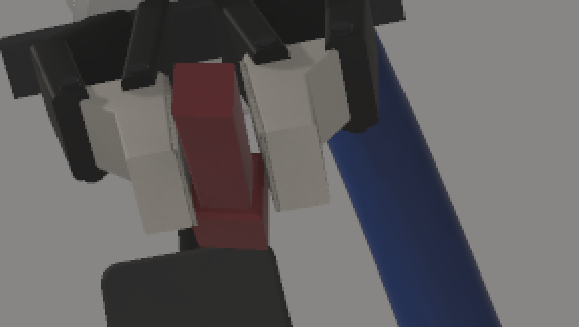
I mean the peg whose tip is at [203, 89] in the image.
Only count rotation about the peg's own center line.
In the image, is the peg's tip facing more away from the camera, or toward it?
toward

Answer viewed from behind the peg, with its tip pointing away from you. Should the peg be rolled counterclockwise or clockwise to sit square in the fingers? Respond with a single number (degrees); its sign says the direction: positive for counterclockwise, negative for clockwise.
-13
